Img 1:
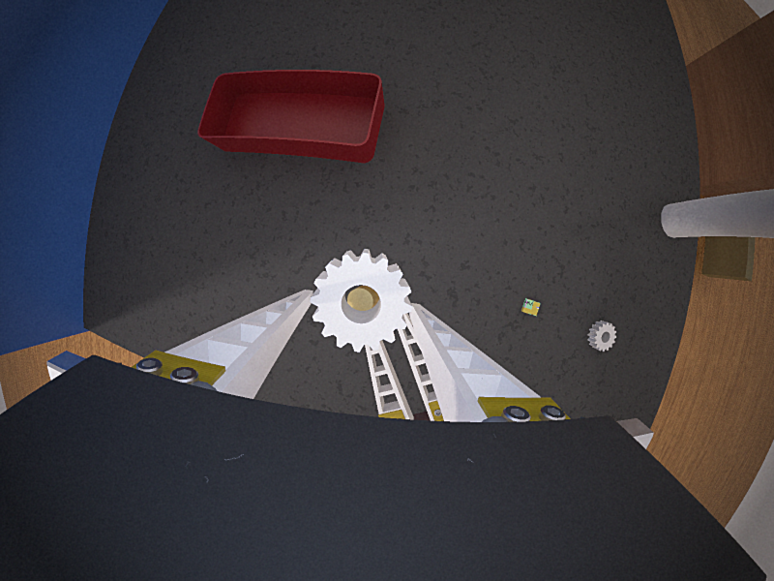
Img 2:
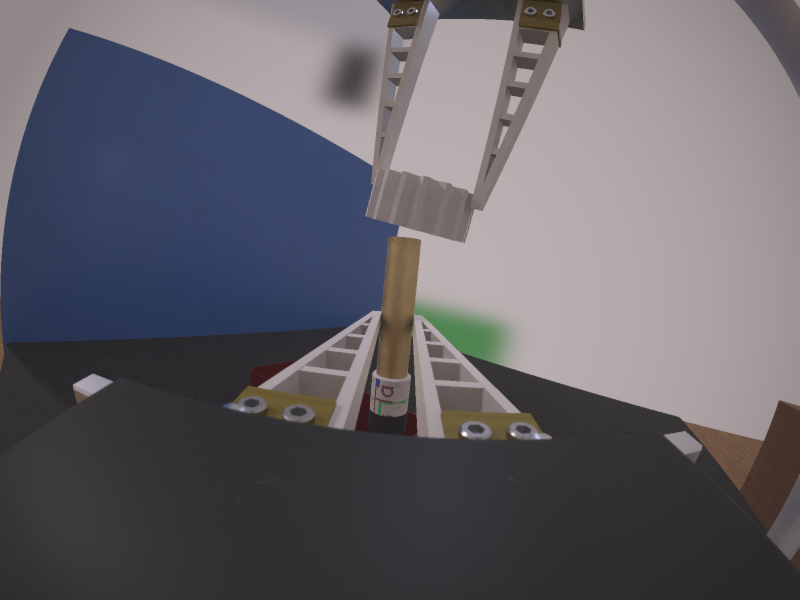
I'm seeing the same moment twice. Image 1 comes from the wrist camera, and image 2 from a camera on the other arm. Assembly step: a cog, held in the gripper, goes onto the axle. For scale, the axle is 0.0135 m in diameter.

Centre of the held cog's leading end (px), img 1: [362, 293]
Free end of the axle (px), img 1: [360, 301]
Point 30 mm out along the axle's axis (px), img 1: [342, 313]
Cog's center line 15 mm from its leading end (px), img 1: [361, 301]
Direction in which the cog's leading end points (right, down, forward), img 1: [-0.05, -0.22, 0.97]
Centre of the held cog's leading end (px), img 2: [415, 228]
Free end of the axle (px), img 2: [404, 238]
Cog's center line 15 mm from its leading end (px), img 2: [424, 194]
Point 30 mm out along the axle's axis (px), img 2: [411, 168]
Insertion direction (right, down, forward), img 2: [-0.09, 0.99, 0.10]
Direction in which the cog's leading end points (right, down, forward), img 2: [-0.26, 0.93, 0.25]
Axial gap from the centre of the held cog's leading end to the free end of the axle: 5 mm
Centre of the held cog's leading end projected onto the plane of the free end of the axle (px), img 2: [413, 240]
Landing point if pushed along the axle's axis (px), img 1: [364, 292]
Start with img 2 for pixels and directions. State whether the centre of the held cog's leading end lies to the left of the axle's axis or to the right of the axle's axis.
Right
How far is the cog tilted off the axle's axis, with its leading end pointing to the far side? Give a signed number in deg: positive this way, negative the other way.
+8
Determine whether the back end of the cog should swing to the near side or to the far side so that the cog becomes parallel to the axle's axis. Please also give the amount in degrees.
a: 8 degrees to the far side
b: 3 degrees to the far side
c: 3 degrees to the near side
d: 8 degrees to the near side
a
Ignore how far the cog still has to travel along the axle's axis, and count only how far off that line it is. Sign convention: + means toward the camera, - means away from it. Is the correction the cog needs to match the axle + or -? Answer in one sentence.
The correction is +.
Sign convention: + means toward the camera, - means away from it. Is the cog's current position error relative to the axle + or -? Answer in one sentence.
The error is -.
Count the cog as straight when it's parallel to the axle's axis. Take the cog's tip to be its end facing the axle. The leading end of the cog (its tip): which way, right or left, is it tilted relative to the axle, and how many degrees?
Left, 10°
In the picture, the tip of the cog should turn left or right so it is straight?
right
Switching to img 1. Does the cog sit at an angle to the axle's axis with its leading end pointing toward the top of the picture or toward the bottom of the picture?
Up
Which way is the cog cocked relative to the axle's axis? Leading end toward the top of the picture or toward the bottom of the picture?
Up
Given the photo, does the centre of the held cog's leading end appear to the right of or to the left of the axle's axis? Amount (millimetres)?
Right, 2 mm
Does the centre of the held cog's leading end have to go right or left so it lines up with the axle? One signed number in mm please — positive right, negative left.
-2
